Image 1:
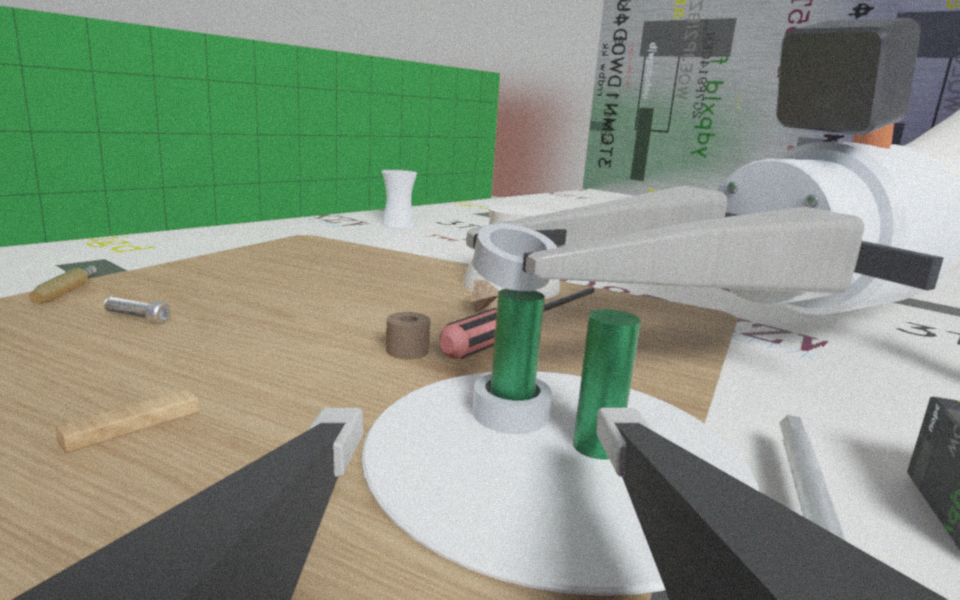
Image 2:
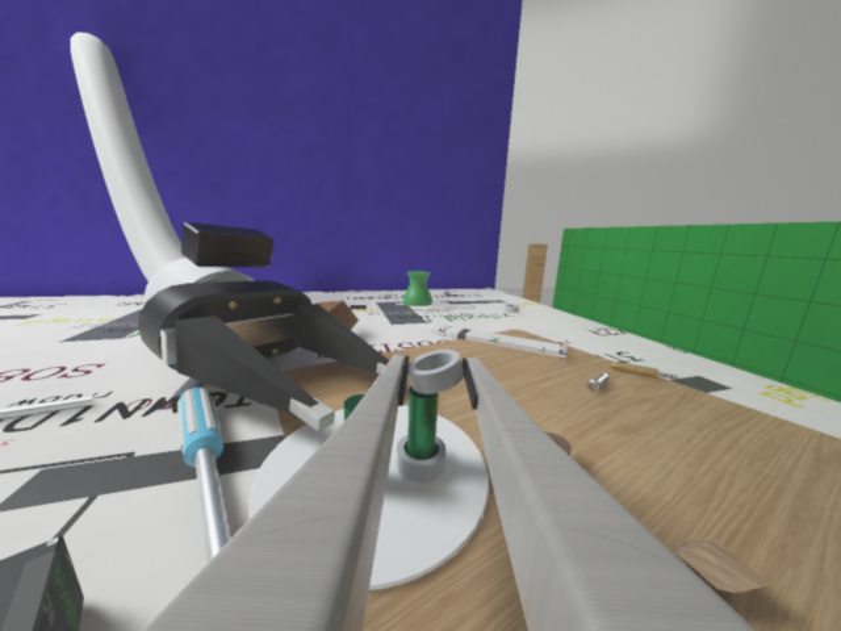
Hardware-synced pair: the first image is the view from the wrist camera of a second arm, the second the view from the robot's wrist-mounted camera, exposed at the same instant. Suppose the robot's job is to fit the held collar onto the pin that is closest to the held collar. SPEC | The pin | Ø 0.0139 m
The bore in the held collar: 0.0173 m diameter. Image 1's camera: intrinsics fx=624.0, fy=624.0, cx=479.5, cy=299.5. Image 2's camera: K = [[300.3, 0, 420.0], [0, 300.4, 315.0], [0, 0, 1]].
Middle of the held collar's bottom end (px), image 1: (510, 269)
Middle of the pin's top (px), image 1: (521, 294)
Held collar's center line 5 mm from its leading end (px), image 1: (514, 255)
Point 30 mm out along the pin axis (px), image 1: (530, 191)
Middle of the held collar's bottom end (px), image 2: (438, 379)
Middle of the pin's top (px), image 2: (423, 390)
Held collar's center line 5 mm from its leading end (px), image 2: (435, 369)
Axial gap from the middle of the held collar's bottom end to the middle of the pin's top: 6 mm
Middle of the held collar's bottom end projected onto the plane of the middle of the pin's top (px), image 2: (437, 391)
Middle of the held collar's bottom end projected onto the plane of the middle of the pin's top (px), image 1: (509, 288)
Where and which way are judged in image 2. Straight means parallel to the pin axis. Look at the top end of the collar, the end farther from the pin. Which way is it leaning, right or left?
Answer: Left
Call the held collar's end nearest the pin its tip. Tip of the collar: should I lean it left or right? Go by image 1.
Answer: Right.
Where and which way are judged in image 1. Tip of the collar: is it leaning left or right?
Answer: Left.
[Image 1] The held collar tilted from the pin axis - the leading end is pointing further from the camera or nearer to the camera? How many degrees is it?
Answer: Further, 14°
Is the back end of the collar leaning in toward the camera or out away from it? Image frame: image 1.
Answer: toward
